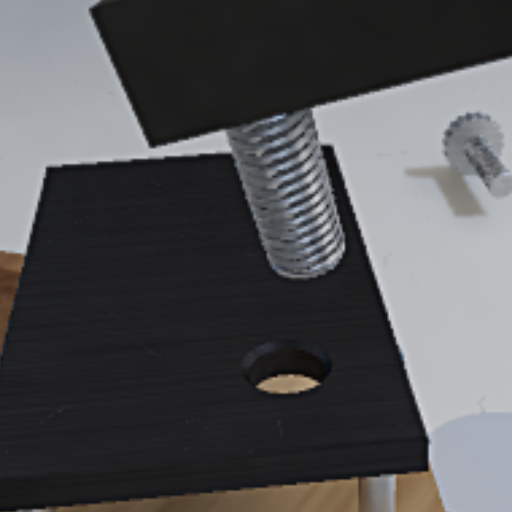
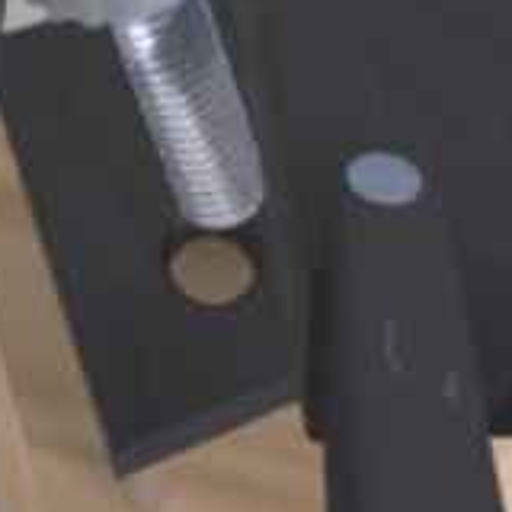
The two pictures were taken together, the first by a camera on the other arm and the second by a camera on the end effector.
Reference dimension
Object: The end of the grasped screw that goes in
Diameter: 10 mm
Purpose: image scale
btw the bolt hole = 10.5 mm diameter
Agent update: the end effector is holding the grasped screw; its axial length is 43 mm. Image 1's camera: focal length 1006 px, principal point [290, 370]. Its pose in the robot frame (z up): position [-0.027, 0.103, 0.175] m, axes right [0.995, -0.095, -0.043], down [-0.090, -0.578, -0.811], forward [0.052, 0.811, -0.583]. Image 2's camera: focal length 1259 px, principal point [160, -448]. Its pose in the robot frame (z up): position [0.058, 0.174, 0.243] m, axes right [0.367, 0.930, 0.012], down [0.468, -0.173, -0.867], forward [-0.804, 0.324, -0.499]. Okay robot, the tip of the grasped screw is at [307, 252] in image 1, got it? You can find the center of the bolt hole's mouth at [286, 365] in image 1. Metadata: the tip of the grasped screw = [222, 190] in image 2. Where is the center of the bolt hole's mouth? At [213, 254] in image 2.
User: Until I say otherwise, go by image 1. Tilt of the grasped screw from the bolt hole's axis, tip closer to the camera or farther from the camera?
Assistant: farther
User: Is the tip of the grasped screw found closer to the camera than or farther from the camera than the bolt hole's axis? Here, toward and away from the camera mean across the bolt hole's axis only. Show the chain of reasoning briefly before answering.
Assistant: Image 1: tip at [307, 252], bolt hole at [286, 365]
Image 2: tip at [222, 190], bolt hole at [213, 254]
Let g be the gap along the axis, d the offset away from image 1's camera, and s the offset to the right in image 1
s ≈ 3.4 mm
In image 1 it looks 13.9 mm out along the axis: 0.82 g + 0.58 d - 0.01 s = 13.9
In image 2 it looks 0.6 mm across the axis (right is positive): 0.92 d + 0.38 s = 0.6
Solving: g = 17.5 mm, d = -0.8 mm
So: closer
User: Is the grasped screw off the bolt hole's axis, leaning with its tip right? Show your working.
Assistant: Tip at [307, 252]
10 mm back along its center line: [289, 191]
If it were straight, that would be at [304, 178]
The difference has a component of 16.0 px left
At about 8.47 px/mm, that's 16.0 / 8.47 = 1.9 mm
Its top leans asin(1.9 / 10) = 11° that way, so its tip points right
So: yes
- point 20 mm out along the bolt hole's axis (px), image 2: [219, 147]
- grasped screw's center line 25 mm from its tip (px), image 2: [161, 19]
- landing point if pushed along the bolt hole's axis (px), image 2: [217, 283]
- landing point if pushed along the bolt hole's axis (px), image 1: [311, 367]
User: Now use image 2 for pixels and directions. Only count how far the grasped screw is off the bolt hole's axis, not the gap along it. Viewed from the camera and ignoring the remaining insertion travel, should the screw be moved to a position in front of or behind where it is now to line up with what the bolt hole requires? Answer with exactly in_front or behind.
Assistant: behind
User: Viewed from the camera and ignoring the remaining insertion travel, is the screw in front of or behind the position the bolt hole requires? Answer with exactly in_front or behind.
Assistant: in_front
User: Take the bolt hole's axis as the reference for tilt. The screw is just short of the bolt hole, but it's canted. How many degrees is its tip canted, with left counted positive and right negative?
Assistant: -17°
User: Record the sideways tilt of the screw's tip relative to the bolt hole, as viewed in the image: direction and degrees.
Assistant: Right, 17°
